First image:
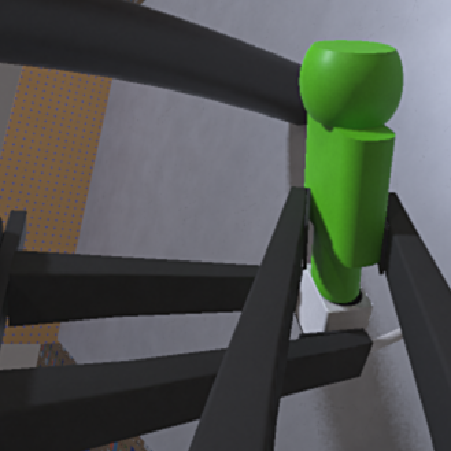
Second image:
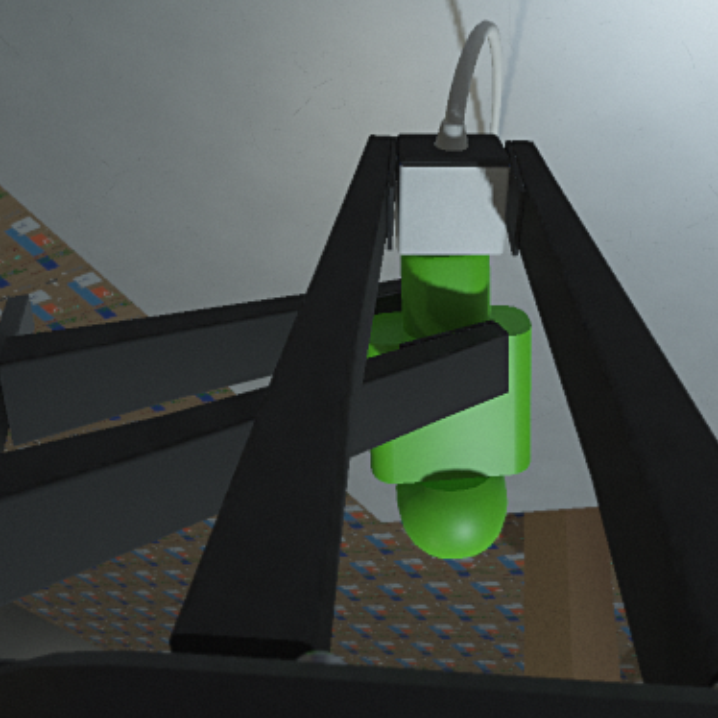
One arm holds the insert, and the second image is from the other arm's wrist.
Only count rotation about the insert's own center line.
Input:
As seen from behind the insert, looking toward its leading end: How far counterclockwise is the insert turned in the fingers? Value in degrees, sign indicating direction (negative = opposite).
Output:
18
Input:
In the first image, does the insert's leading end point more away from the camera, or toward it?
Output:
away
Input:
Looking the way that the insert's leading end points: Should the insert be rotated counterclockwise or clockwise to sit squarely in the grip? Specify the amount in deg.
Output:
18° clockwise
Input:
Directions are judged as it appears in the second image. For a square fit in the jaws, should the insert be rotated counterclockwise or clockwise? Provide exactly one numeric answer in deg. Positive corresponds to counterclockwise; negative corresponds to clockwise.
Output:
18
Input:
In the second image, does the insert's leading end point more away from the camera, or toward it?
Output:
toward
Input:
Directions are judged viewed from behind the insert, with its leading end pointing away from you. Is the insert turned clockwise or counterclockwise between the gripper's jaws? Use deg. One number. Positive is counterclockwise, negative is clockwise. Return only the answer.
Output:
18
